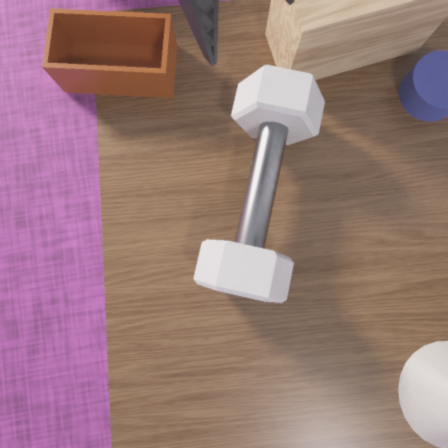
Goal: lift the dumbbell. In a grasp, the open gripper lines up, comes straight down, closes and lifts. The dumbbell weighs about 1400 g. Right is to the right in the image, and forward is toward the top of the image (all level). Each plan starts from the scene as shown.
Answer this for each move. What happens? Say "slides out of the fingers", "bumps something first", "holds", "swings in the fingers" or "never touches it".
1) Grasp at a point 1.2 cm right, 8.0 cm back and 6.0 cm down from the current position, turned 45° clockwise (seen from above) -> slides out of the fingers
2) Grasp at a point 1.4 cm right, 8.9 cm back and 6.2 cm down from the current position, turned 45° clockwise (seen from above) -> slides out of the fingers
